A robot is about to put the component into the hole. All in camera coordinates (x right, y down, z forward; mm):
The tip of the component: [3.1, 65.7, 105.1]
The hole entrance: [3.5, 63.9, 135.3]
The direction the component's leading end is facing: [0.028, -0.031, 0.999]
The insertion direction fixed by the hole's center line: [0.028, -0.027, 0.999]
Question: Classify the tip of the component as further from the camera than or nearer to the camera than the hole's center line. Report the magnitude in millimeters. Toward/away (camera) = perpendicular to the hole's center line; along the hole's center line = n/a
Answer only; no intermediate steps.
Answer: further, 1 mm
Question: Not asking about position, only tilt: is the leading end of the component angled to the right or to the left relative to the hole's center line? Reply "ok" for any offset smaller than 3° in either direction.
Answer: ok
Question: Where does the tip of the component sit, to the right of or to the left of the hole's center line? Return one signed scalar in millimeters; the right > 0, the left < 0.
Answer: 0
